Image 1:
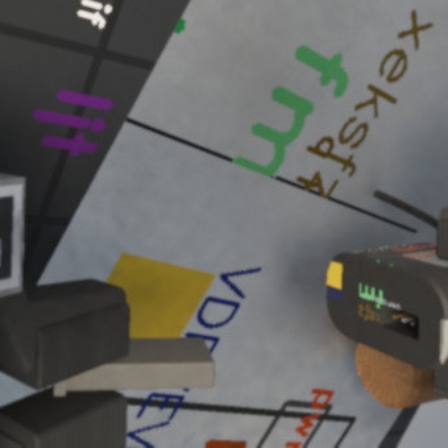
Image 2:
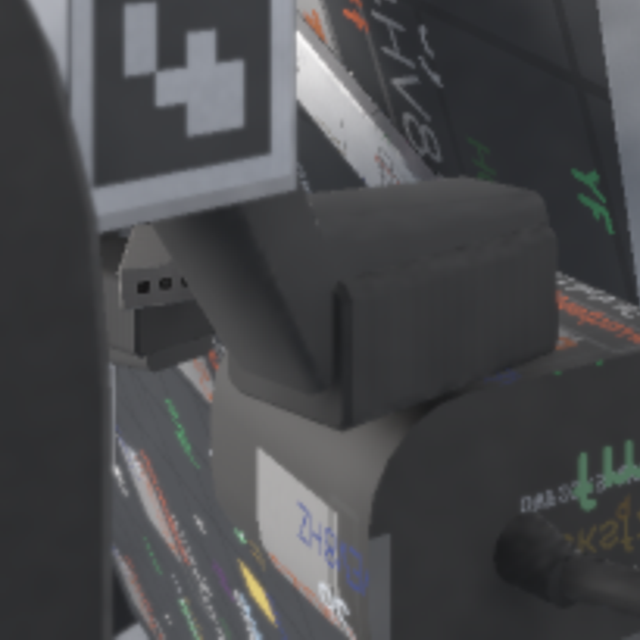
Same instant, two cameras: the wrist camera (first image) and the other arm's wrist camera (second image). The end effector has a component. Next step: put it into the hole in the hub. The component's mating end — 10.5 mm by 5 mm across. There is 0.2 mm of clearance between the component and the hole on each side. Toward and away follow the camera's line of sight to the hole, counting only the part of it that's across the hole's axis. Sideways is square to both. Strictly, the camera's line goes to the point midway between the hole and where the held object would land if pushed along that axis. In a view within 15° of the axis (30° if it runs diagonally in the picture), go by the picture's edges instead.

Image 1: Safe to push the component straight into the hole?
Not yet. Tilt the component's rear end 10° down in the image and 20° toward the camera, pivoting on its tip. Twist it 5° counterclockwise, as seen from its rear end. Shift the component 1.7 mm toward the camera. Then slide it straight in.

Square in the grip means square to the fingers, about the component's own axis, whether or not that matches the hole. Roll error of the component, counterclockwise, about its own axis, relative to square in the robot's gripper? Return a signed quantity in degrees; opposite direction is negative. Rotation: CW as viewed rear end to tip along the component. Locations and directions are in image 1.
-5

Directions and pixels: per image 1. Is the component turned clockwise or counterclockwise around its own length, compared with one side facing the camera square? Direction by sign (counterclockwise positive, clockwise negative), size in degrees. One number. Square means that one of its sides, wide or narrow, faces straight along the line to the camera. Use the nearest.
-28

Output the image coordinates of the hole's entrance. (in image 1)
(398, 321)

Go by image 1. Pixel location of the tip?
(208, 361)

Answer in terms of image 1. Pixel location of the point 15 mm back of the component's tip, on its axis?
(130, 362)

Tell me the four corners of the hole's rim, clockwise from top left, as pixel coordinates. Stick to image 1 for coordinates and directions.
(379, 302), (419, 316), (418, 340), (378, 325)

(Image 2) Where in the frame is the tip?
(165, 284)

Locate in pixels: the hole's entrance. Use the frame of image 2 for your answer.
(343, 418)

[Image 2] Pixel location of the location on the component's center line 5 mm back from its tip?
(168, 271)

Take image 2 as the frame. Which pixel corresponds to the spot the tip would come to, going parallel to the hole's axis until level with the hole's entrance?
(360, 421)

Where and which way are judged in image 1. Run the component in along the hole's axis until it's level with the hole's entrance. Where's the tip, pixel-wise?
(392, 321)
